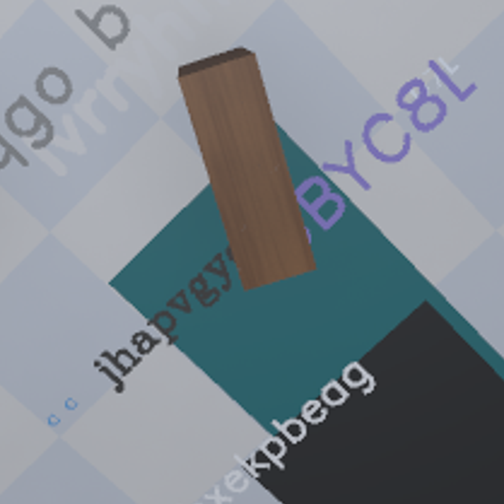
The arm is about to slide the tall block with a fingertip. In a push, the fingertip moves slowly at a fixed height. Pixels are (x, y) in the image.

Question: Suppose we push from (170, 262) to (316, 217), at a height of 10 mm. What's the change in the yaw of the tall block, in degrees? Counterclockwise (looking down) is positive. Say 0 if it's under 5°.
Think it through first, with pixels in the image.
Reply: In the image, it goes mostly right.
The center of mass is at (242, 159). Projected to the push's height, it's at (238, 150).
The push's line passes below the center of mass.
Pushing right, below the center of mass, turns it counterclockwise.
Answer: 37
